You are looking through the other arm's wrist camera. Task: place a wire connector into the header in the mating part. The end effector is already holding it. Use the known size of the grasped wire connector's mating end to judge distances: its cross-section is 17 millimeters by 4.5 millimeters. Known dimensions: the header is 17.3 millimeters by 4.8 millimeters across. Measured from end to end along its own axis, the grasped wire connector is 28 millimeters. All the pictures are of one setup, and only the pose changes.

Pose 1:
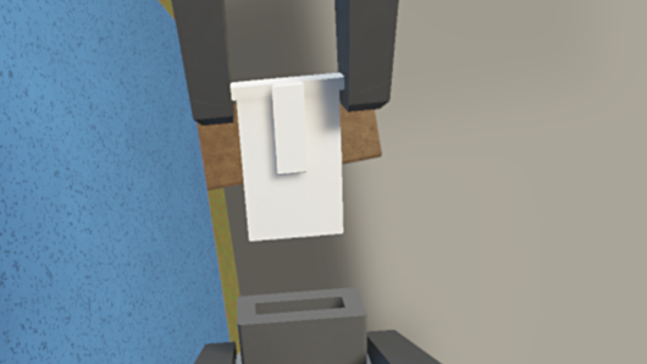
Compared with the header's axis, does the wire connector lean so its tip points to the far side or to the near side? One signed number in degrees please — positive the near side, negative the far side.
0

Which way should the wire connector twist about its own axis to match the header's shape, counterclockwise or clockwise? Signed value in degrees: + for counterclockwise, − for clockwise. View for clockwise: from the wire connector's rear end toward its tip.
0

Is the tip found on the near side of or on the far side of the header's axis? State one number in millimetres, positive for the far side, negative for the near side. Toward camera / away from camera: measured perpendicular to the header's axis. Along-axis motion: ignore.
0.0

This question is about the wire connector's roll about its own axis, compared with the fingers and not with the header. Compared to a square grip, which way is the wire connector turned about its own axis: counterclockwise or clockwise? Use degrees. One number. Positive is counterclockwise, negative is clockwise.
0

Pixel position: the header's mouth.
(299, 305)

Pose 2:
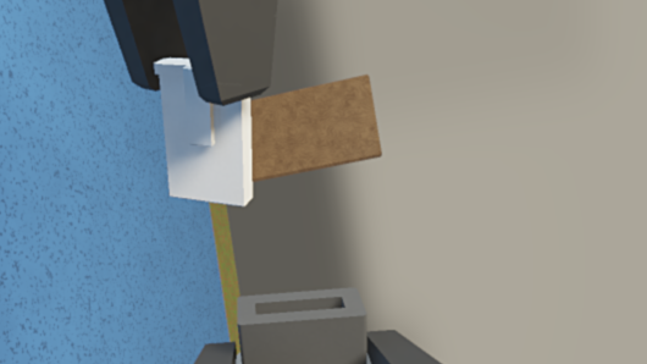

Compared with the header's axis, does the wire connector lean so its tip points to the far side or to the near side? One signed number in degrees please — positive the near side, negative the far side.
-5

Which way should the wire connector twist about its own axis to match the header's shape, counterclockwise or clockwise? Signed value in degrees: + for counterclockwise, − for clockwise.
22

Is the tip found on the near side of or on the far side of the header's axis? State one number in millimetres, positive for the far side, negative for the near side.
18.2

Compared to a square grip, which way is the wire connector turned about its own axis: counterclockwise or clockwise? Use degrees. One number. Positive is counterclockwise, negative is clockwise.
28

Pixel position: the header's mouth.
(299, 305)

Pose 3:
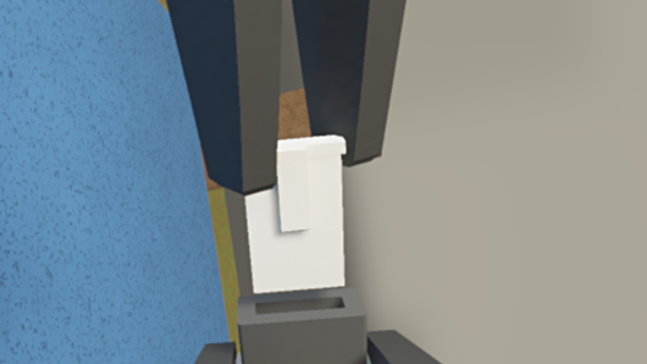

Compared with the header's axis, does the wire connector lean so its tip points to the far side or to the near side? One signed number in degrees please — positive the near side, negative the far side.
0

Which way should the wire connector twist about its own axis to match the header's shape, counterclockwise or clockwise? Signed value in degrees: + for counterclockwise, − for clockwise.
0

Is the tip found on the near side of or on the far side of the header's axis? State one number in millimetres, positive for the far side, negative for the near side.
0.0

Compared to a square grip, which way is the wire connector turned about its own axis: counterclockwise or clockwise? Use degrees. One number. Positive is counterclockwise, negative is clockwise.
-32

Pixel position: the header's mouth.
(299, 305)

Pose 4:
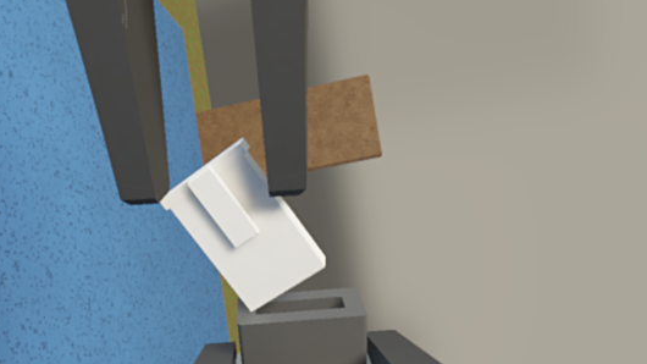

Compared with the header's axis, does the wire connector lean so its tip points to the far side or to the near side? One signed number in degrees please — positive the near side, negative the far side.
5

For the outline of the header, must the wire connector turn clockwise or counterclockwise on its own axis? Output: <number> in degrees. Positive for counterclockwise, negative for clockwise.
7

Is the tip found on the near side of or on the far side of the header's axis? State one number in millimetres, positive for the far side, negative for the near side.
-0.2

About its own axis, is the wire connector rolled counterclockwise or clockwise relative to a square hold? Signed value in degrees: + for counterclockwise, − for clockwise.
-1

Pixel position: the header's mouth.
(299, 305)

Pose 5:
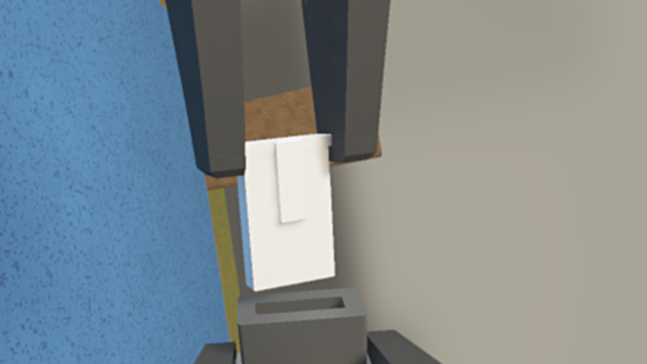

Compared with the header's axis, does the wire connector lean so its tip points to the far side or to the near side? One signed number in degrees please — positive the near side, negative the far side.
9

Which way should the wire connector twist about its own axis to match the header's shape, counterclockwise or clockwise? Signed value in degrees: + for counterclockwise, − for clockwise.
-21

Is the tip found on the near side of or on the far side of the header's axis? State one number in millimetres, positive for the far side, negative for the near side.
3.2

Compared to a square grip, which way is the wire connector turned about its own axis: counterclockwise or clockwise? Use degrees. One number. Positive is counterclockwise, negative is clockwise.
4

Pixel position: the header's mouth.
(299, 305)

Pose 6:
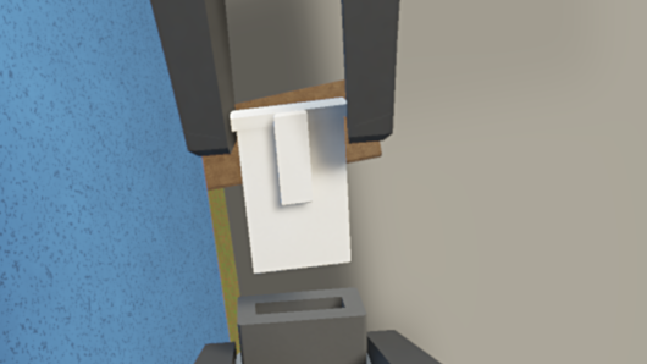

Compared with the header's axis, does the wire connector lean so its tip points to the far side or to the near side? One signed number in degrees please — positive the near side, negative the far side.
-1

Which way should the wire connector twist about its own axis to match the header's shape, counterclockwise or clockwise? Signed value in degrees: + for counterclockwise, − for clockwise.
-1

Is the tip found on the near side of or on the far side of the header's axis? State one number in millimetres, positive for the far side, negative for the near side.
-5.9

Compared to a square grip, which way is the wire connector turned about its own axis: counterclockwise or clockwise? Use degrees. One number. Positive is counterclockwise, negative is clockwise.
9

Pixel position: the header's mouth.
(299, 305)
